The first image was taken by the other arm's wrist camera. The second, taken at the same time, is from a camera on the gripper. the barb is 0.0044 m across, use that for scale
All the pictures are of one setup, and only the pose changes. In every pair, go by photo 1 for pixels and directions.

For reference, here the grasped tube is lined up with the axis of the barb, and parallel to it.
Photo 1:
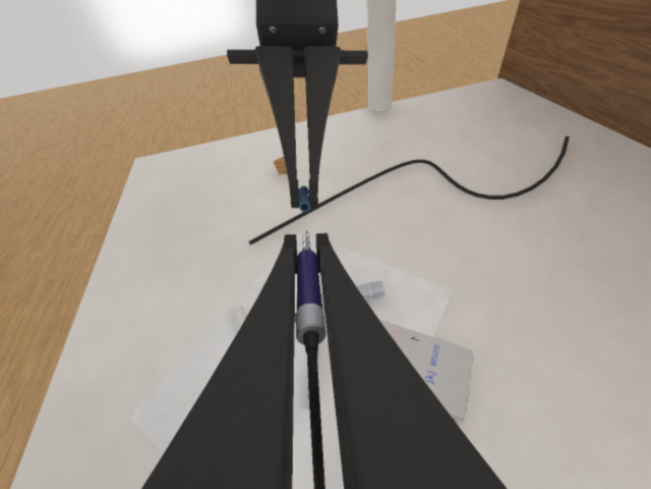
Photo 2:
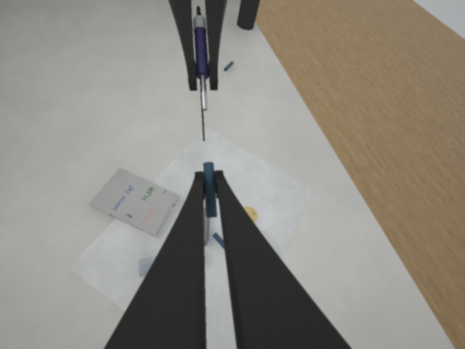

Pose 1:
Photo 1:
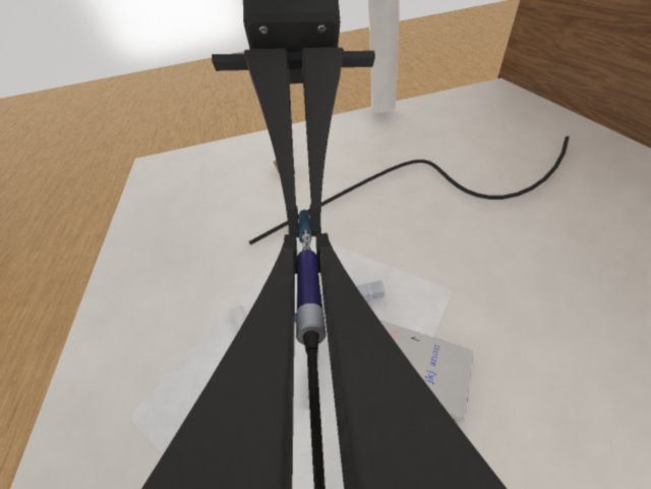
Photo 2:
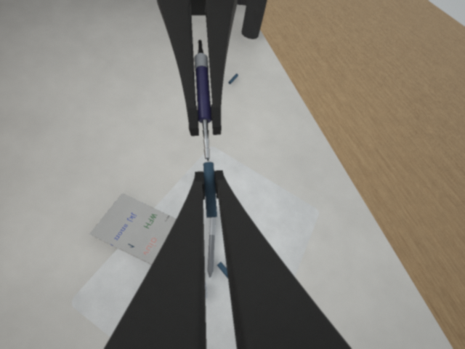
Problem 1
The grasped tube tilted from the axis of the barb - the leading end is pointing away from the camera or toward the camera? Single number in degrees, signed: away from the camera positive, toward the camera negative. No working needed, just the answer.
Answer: 0
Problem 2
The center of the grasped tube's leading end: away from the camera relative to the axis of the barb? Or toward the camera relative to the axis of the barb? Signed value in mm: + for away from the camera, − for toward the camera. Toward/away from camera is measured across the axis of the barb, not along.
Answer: 5
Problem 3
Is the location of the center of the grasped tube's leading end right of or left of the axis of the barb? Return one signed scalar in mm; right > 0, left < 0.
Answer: 0

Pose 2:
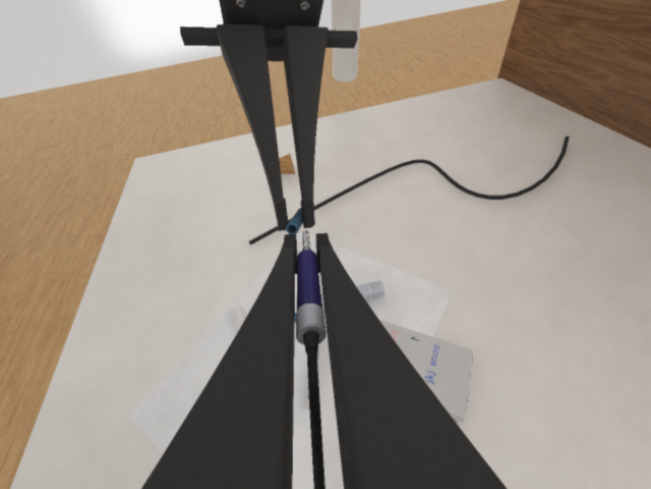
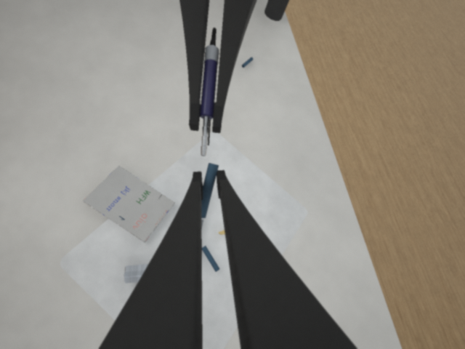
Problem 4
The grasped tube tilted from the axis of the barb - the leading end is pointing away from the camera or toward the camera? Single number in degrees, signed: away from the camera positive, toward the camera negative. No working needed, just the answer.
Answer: -7
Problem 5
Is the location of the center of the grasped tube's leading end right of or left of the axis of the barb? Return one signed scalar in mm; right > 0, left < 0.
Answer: -7

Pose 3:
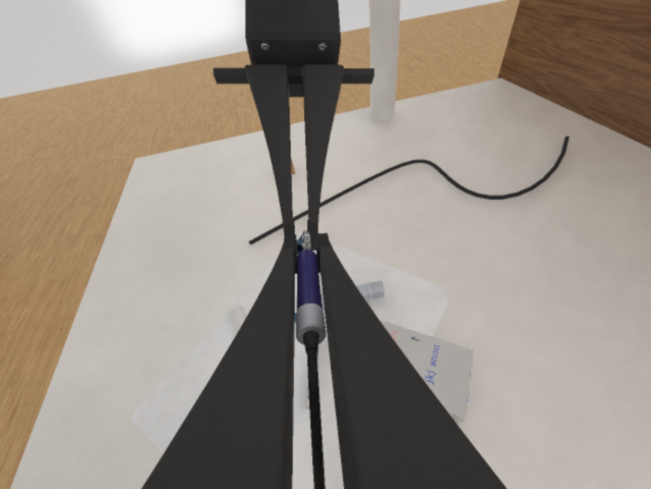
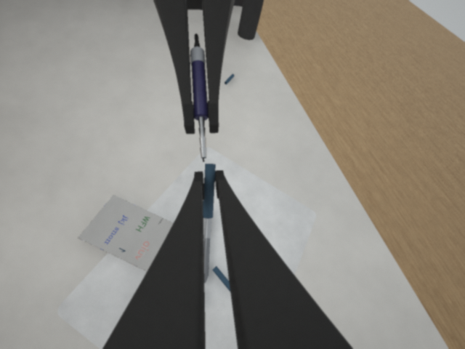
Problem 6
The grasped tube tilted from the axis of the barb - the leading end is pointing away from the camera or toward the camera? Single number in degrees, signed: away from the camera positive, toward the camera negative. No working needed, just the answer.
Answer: -17
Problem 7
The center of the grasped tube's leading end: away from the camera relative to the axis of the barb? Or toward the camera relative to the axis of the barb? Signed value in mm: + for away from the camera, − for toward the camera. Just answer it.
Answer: 10
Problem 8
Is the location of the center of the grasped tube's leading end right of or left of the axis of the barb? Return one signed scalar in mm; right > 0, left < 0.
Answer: -4

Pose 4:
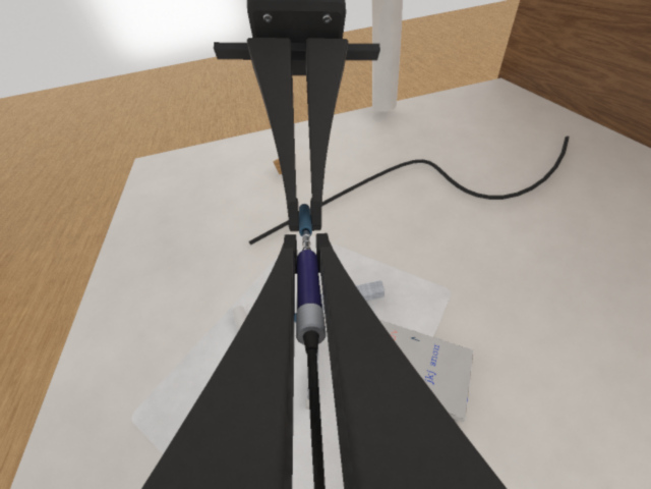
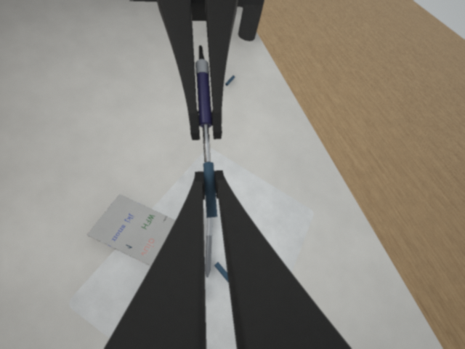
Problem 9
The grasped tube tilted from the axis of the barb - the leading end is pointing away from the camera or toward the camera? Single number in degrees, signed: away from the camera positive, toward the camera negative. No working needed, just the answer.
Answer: 0
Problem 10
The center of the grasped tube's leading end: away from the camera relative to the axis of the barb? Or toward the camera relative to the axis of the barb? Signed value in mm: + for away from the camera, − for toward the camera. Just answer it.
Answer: 0
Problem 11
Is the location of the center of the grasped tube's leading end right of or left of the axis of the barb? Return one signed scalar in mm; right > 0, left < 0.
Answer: 0

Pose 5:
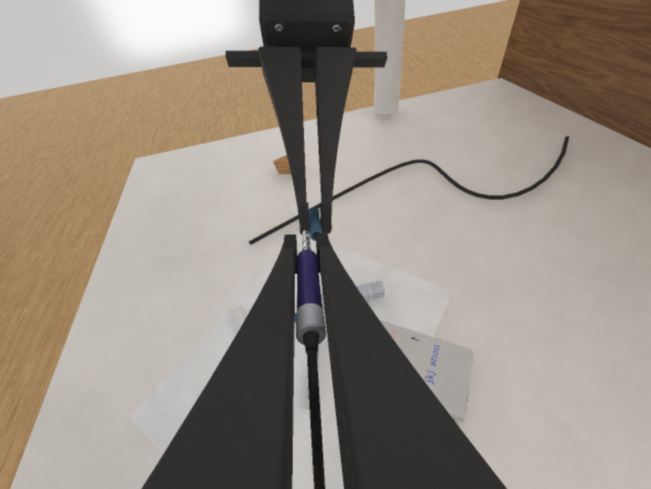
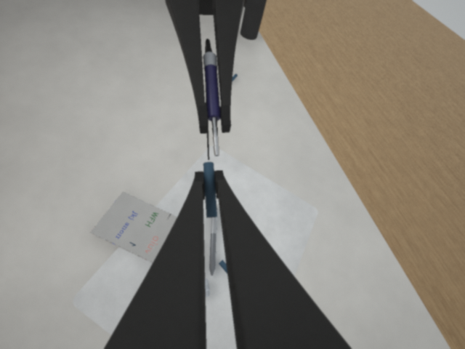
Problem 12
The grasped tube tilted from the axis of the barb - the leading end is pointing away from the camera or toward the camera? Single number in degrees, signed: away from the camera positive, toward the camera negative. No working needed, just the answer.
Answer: 0
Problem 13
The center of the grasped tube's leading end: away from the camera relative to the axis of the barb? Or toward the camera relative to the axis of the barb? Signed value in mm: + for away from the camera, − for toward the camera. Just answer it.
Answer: 4
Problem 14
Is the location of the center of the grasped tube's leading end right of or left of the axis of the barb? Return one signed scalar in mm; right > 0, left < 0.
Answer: 6
